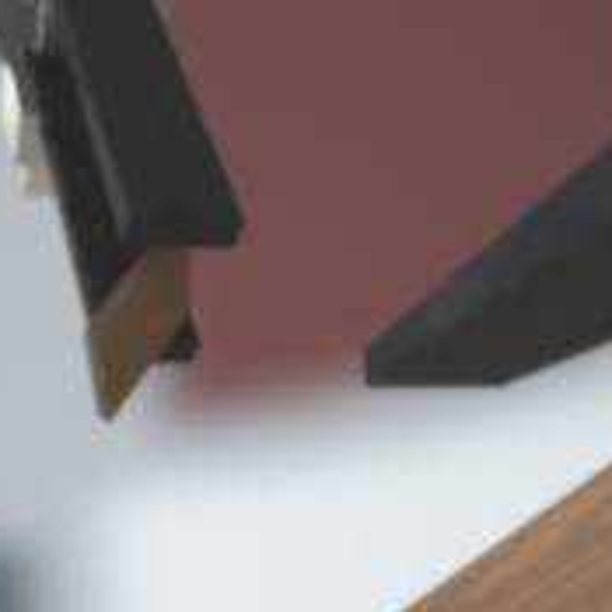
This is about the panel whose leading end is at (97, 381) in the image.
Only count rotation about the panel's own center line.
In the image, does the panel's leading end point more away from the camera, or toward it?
Toward

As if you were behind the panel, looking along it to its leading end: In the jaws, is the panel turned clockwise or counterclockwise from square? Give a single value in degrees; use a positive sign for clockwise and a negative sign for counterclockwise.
13

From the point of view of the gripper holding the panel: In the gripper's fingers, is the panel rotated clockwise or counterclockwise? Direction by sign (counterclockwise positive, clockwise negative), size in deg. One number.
-13

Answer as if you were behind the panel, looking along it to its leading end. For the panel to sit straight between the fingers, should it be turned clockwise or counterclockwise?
Counterclockwise
